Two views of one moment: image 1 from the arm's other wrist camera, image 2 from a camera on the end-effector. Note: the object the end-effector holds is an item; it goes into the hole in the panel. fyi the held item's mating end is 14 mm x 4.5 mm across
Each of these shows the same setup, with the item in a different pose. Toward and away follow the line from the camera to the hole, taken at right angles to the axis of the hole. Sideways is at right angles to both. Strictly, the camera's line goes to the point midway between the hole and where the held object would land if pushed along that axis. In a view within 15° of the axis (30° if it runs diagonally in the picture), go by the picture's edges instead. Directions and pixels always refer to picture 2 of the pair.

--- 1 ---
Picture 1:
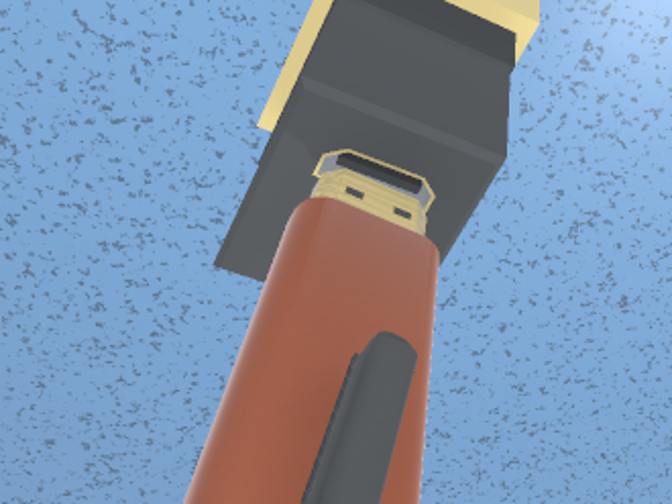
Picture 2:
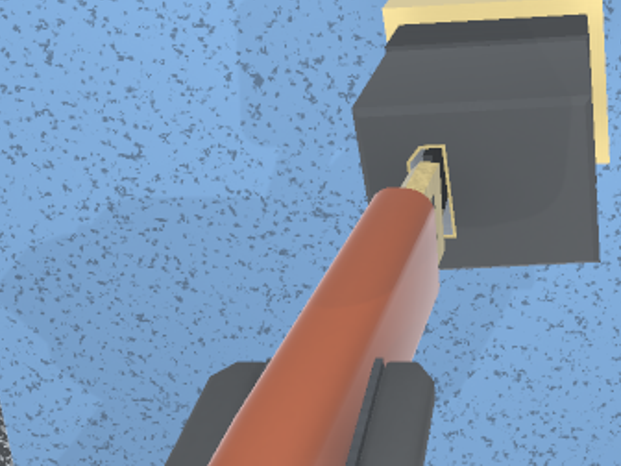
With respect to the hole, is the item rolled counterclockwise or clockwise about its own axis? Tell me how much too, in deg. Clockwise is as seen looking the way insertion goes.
clockwise, 4°
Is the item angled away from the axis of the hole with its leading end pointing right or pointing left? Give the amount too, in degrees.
right, 6°
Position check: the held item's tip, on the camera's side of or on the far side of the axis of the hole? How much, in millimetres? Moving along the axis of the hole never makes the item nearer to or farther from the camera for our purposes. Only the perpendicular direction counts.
camera's side, 0.1 mm
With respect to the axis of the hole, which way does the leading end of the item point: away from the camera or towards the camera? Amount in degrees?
towards, 2°

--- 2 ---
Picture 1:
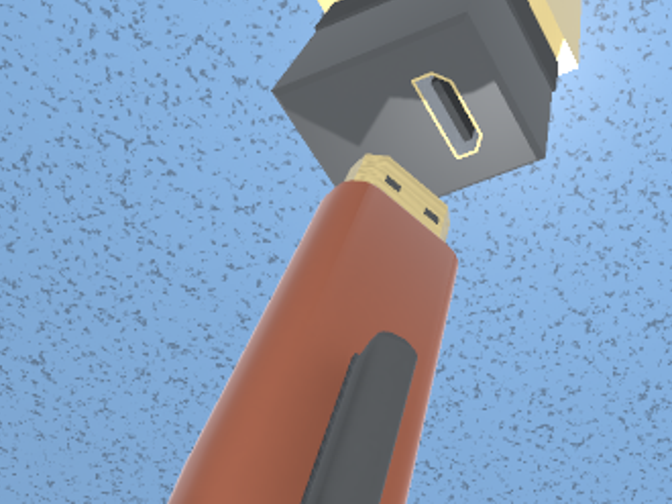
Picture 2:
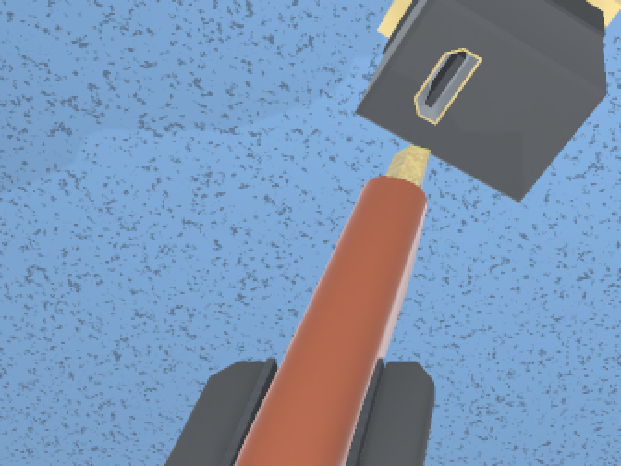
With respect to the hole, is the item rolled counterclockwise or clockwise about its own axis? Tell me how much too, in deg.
counterclockwise, 19°
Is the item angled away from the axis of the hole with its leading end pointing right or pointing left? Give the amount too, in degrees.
right, 2°
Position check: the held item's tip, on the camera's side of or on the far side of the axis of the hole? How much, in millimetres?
far side, 3.2 mm
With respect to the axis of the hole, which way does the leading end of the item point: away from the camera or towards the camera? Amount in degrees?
towards, 1°

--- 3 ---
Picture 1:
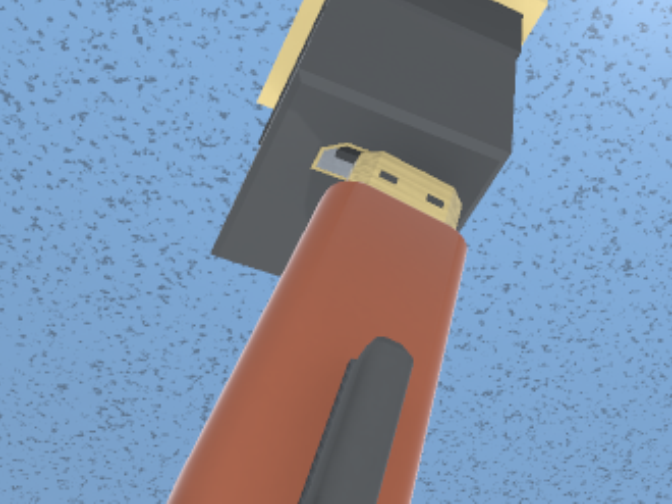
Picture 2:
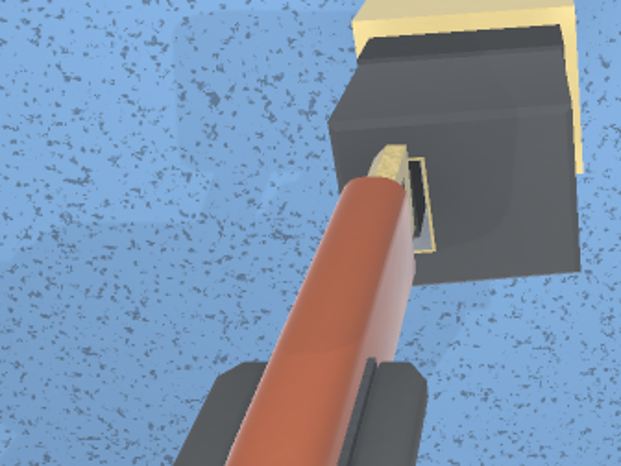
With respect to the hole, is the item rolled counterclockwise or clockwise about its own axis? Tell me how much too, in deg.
clockwise, 3°
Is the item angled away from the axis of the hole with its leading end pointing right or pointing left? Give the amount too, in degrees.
right, 1°
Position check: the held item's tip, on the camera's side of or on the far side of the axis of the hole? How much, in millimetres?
camera's side, 3.1 mm
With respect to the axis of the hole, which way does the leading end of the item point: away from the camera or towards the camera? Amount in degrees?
towards, 7°

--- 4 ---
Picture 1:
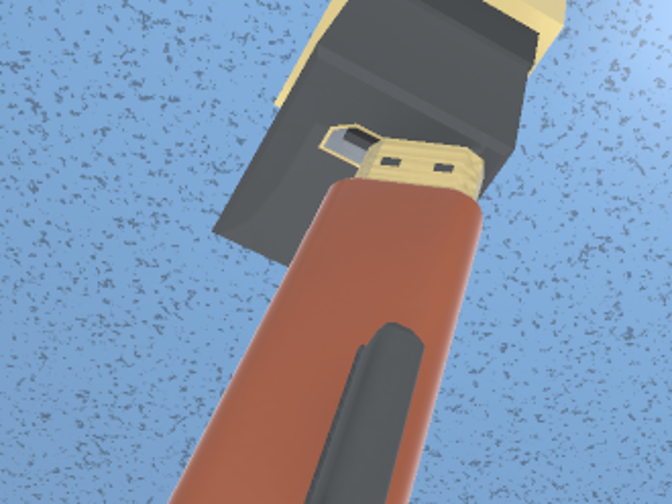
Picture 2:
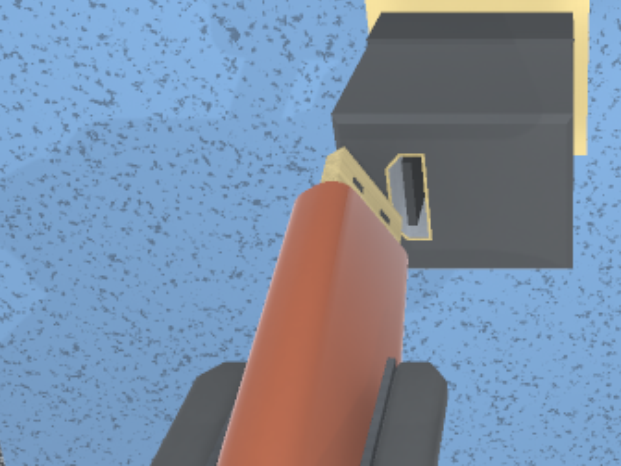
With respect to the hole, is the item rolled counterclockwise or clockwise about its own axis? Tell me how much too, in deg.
counterclockwise, 28°
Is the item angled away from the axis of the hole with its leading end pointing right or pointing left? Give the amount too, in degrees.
left, 7°
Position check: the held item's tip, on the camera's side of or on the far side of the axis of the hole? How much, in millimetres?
camera's side, 1.6 mm
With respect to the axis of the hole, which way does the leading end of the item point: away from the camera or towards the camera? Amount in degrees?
away, 3°

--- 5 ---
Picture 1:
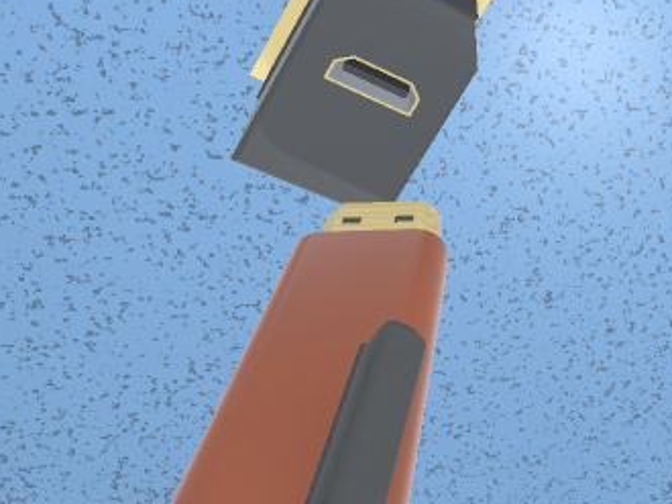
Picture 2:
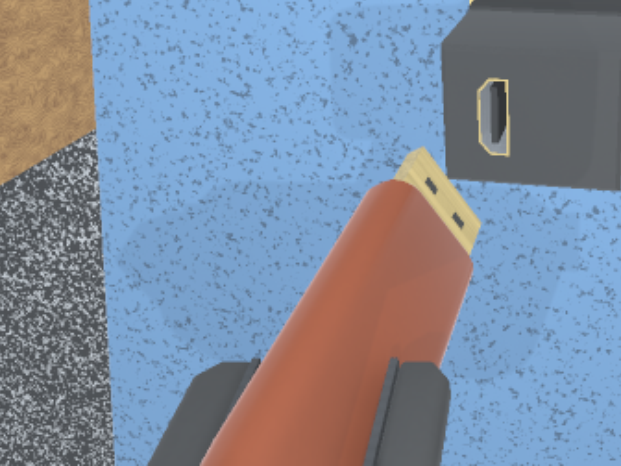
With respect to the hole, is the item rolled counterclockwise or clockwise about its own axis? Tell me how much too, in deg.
counterclockwise, 32°
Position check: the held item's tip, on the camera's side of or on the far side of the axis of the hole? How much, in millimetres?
camera's side, 4.0 mm
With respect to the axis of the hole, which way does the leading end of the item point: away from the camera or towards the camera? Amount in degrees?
towards, 6°
